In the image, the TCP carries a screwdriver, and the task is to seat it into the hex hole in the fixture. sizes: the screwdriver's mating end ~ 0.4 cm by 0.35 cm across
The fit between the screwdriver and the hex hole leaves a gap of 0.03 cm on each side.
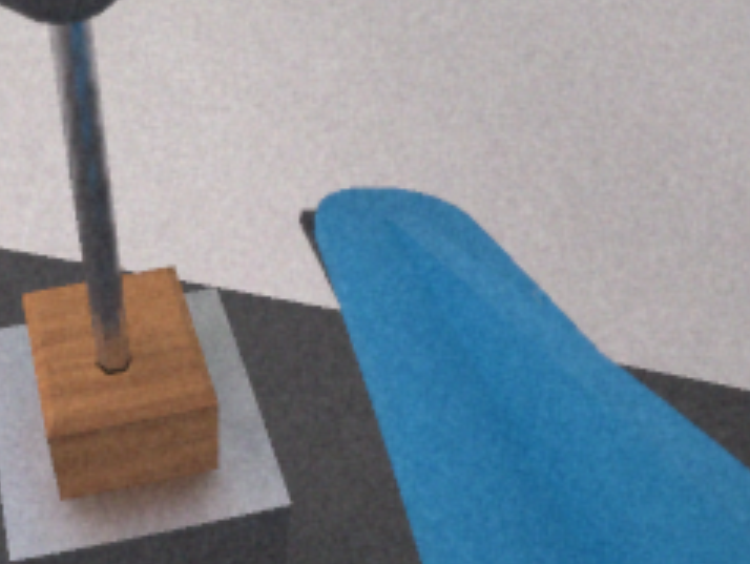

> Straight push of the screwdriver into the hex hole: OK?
Yes. It's lined up and straight, so push it straight in.
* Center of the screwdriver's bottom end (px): (114, 358)
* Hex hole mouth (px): (114, 361)
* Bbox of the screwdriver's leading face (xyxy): [98, 347, 129, 371]
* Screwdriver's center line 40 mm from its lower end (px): (76, 75)
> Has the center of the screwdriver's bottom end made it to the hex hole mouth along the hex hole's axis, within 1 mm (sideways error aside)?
Yes
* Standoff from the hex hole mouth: 0.2 mm
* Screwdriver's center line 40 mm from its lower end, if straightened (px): (76, 75)
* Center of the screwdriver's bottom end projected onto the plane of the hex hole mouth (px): (114, 359)
